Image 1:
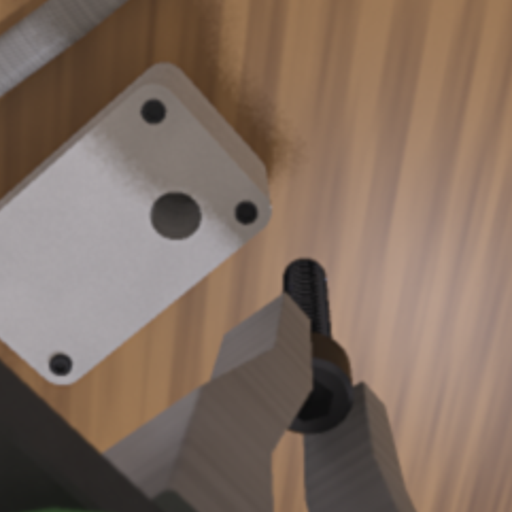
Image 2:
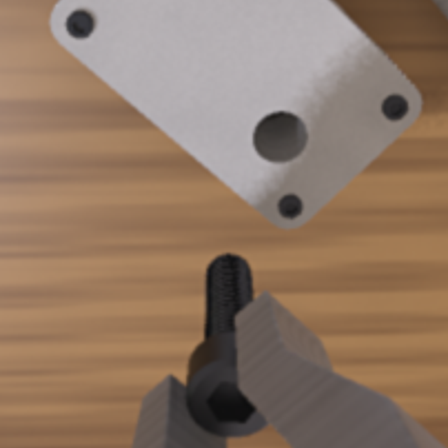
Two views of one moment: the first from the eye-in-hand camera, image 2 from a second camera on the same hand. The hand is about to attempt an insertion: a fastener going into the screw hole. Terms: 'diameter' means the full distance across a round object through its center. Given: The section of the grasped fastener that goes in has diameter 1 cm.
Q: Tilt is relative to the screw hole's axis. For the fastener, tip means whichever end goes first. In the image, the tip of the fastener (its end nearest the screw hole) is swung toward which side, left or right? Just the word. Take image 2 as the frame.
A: right
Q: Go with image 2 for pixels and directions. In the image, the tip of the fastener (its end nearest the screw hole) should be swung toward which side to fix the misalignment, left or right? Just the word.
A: left
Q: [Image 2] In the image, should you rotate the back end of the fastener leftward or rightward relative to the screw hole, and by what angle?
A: Rightward, 2°
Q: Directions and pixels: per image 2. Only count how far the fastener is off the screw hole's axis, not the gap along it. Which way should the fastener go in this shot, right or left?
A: It should go right.
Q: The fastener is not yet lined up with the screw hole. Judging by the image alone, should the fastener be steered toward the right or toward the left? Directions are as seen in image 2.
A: Toward the right
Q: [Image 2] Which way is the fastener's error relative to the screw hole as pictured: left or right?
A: Left
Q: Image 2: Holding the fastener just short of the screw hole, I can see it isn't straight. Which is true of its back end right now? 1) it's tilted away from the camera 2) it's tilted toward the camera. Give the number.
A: 2
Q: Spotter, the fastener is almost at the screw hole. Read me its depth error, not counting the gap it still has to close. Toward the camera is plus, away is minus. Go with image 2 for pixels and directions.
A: -26.6 mm
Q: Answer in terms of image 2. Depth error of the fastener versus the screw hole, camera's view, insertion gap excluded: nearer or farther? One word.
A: farther
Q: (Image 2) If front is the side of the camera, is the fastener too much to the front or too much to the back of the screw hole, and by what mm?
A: Too much to the back, 26.6 mm.
